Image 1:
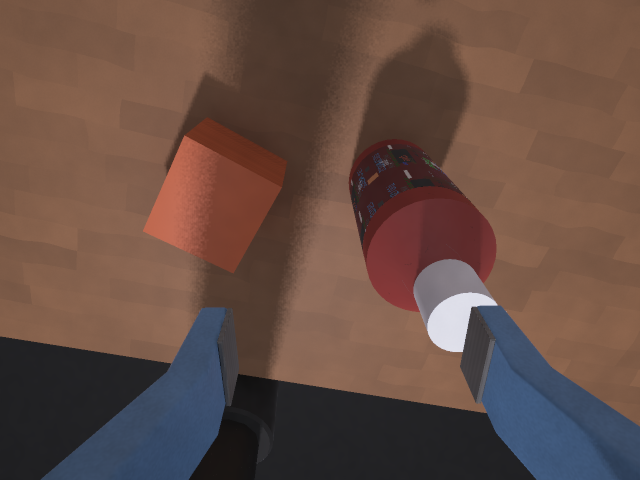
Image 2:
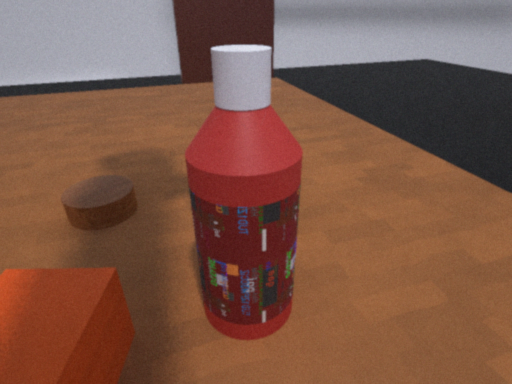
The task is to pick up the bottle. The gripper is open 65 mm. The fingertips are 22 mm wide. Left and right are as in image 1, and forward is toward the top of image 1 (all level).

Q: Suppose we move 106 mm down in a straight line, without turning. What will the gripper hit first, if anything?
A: The bottle
